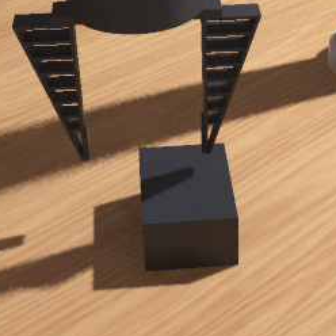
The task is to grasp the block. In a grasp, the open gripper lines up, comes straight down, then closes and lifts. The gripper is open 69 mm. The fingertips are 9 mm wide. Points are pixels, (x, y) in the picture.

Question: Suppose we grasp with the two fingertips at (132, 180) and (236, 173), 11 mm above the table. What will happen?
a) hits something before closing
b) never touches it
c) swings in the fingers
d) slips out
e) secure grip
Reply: e
